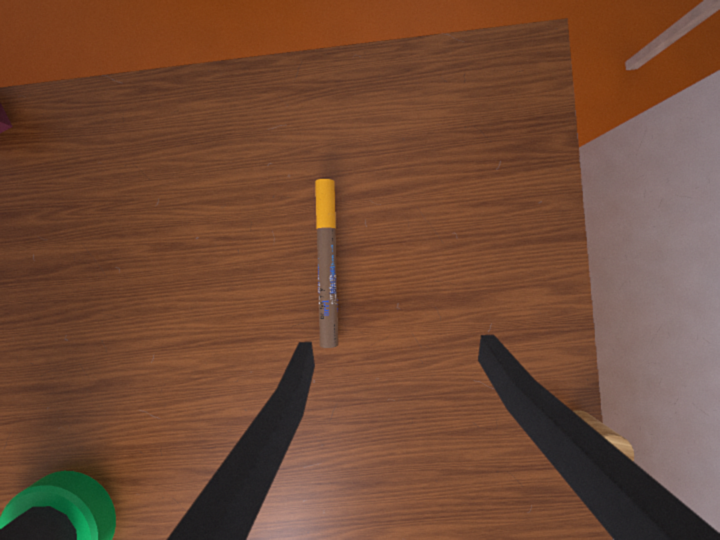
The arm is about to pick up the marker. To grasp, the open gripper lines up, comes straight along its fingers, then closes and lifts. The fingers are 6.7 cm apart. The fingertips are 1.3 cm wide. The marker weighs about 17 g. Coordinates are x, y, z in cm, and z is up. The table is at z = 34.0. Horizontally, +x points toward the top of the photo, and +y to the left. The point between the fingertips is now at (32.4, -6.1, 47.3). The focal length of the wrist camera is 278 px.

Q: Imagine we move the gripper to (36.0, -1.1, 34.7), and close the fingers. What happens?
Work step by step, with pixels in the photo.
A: Open fingertips: (284, 266) and (361, 262)
Their height above the table: 0.7 cm
Way in: clear.
The fingers overlap it by 1.2 cm from their tips.
Width at the pads: 1.5 cm
Once gripped, the pads press on it head-on.
Weight: about 17 g
Center of mass: (327, 263)
The pads can hold that.
Answer: It's held firmly, and lifts cleanly.

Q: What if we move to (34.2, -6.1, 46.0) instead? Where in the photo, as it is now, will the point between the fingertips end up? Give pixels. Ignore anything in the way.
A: (392, 303)

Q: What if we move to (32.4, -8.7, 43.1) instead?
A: (435, 328)
